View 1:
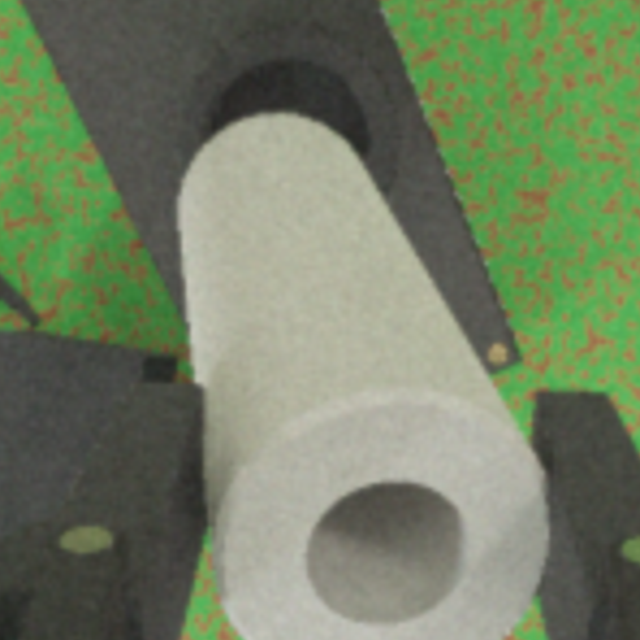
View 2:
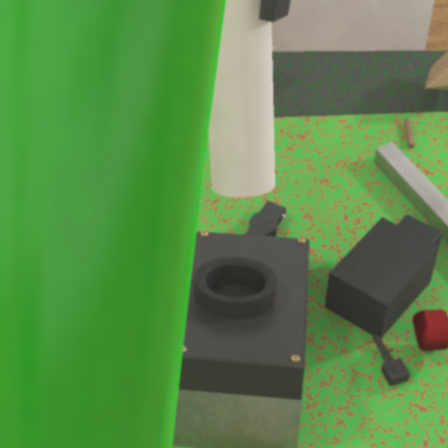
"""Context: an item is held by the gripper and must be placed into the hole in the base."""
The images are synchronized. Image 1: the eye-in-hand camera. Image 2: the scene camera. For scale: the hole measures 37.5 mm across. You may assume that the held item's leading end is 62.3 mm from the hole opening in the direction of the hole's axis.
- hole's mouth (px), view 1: x=289, y=145
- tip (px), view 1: x=276, y=214
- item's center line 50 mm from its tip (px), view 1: x=306, y=305
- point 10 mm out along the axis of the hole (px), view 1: x=287, y=151
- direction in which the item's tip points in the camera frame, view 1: [-0.14, -0.48, 0.86]
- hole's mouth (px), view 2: x=235, y=278
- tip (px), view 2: x=243, y=186
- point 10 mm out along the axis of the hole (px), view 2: x=236, y=264
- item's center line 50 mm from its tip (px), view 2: x=240, y=102
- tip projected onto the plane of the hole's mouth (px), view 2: x=238, y=275
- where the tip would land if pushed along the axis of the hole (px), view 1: x=289, y=162

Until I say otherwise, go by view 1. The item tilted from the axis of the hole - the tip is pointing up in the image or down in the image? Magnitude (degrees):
up, 5.2°

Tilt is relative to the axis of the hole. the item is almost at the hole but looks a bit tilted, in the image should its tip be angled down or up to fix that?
its tip should be angled down.

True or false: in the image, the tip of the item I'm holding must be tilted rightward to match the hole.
True

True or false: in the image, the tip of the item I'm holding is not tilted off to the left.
False

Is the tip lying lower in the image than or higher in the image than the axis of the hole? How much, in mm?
lower, 3.8 mm

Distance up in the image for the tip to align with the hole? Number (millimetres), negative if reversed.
3.8

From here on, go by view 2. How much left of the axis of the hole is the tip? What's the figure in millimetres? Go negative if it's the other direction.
-1.7

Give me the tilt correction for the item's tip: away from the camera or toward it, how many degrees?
Away from the camera, 8.2°
